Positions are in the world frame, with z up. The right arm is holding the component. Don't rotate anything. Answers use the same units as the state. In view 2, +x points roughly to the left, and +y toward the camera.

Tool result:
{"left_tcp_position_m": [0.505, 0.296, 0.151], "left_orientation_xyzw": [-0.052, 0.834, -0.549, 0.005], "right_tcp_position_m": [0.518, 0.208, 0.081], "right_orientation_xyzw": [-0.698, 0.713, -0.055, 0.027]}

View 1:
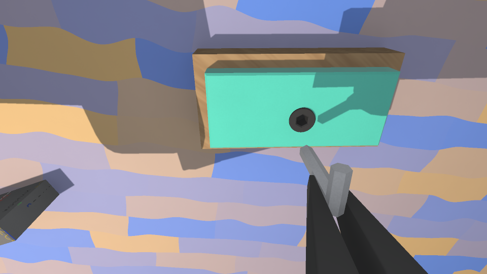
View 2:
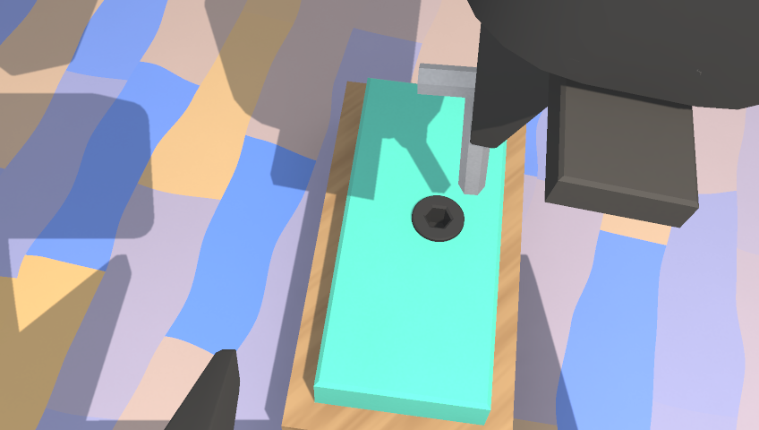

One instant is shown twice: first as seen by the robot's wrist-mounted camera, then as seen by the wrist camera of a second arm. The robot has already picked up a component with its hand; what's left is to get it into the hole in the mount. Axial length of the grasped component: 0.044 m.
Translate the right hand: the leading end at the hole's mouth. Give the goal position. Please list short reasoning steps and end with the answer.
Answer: Now at [0.518, 0.208, 0.081]
Move by [0.007, -0.003, -0.021]
x: 0.518 + 0.007 = 0.525
y: 0.208 - 0.003 = 0.205
z: 0.081 - 0.021 = 0.060
So: [0.525, 0.205, 0.060]
